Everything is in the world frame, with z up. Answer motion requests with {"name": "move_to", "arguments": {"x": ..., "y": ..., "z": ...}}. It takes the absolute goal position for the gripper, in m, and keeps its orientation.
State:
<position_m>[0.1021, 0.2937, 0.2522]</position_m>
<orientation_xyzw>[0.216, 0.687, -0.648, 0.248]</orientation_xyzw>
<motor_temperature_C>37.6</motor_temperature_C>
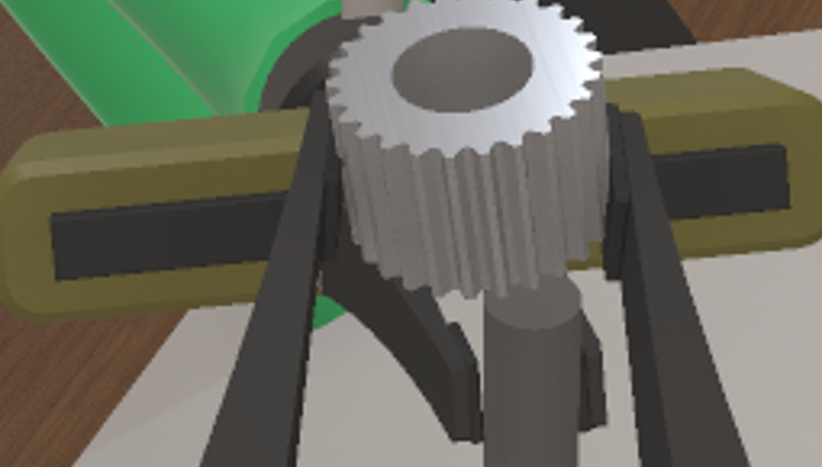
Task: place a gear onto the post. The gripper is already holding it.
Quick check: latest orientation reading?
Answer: [0.216, 0.687, -0.648, 0.248]
